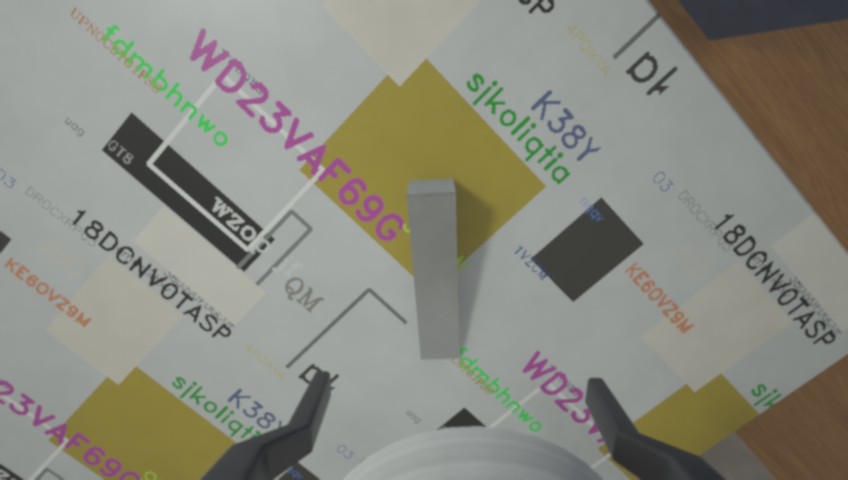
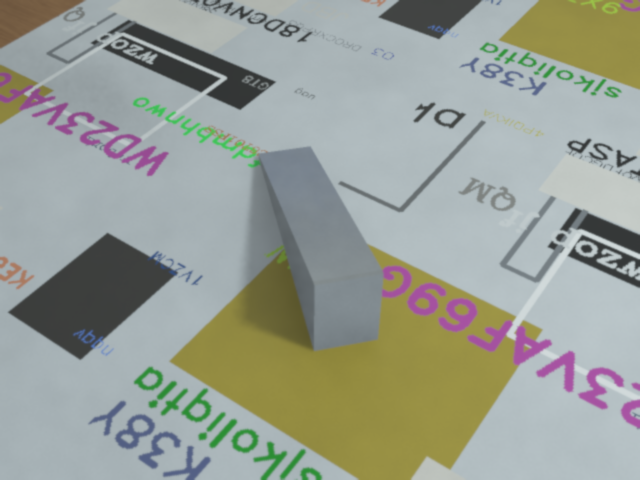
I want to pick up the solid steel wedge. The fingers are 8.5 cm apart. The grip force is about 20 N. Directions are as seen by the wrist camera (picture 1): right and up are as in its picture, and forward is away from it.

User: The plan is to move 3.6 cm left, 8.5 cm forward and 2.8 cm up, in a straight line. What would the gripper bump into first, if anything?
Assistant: Nothing

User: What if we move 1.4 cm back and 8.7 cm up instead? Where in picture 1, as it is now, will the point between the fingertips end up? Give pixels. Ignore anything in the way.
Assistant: (461, 116)

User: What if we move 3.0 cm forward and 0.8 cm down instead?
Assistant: (452, 384)
